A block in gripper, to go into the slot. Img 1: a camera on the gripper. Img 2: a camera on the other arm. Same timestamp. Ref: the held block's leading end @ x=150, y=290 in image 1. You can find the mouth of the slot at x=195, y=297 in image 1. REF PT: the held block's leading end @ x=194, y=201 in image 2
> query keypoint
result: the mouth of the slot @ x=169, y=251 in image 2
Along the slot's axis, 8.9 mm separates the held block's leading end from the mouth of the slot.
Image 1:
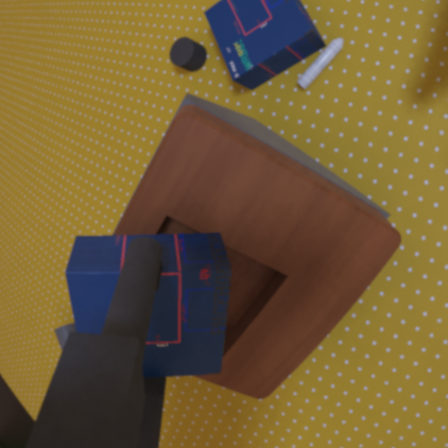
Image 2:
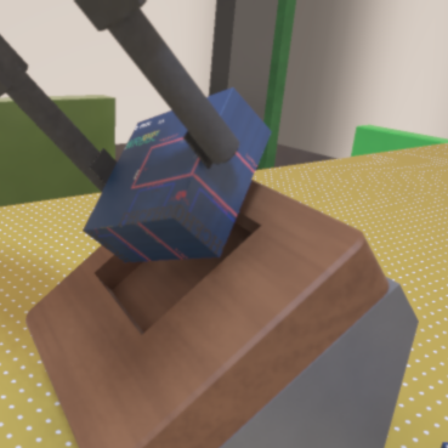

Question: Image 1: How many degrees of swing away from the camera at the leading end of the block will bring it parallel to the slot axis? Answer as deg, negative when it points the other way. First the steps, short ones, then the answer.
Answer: If it were straight, the block would be seen about 36° from end-on
It's seen about 39° from end-on
Its tail end leans 39 - 36 = 3° away from the camera, so its leading end points toward the camera
Final answer: 3

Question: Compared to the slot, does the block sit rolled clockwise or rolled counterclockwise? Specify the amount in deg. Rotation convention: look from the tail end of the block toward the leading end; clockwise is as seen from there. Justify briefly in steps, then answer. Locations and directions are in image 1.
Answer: Across its leading end, its midline runs from x=84, y=291 to x=216, y=288
Matched to the slot, that would run from x=88, y=266 to x=207, y=310
So it's rolled about 28° counterclockwise
Final answer: counterclockwise, 28 deg

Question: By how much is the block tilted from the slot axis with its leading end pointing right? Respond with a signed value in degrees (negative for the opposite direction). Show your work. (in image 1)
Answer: Leading end at x=150, y=290
20 mm back along its center line: x=150, y=323
If it were straight, that would be at x=142, y=320
The difference has a component of 8.3 px right
At about 2.68 px/mm, that's 8.3 / 2.68 = 3.1 mm
Its tail end leans asin(3.1 / 20) = 9° that way, so its leading end points left
Final answer: -9

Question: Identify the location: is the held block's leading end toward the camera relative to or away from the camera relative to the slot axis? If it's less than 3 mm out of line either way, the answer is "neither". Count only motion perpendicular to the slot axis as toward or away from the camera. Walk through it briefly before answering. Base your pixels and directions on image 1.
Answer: Image 1: leading end at x=150, y=290, slot at x=195, y=297
Image 2: leading end at x=194, y=201, slot at x=169, y=251
Let g be the gap along the axis, d the offset away from image 1's camera, and s the offset to the right in image 1
s ≈ -19.6 mm
In image 1 it looks -1.5 mm out along the axis: 0.58 g + 0.81 d + 0.08 s = -1.5
In image 2 it looks 8.9 mm out along the axis: 0.85 g + 0.48 d - 0.22 s = 8.9
Solving: g = 9.0 mm, d = -6.3 mm
Final answer: toward

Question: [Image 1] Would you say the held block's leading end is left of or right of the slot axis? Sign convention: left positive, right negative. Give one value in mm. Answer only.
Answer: 19.6

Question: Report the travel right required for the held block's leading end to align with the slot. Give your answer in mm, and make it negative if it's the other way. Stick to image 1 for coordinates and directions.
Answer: 19.6
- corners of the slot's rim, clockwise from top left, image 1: x=166, y=215, x=288, y=275, x=218, y=362, x=109, y=313
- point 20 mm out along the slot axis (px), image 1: x=193, y=326
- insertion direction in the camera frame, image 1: [0.08, -0.29, 0.95]
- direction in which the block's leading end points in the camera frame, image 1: [-0.07, -0.37, 0.93]
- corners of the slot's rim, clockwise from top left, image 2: x=93, y=273, x=191, y=184, x=262, y=225, x=141, y=335
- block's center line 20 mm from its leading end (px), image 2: x=160, y=170
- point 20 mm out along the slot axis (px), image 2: x=140, y=217
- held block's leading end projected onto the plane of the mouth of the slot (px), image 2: x=205, y=216
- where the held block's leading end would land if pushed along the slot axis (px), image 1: x=153, y=279

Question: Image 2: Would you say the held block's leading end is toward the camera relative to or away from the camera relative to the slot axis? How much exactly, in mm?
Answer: away, 3.6 mm

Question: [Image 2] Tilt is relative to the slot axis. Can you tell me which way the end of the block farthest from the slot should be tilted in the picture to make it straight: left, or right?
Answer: Right

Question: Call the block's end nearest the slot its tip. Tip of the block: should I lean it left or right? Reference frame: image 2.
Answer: Left.

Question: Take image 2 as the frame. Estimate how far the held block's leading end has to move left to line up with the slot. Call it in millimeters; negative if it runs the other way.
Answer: 20.3

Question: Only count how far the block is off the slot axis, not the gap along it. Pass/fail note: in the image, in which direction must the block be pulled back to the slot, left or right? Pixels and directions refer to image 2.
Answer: Left
